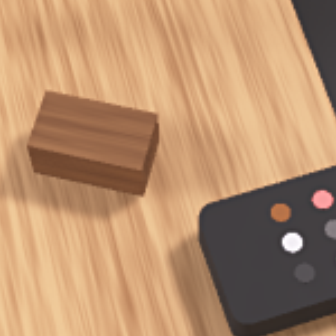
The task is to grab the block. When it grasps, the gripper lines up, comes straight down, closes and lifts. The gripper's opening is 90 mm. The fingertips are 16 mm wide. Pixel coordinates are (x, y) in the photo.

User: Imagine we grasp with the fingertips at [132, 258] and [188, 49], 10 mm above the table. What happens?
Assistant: It's held firmly, and lifts cleanly.
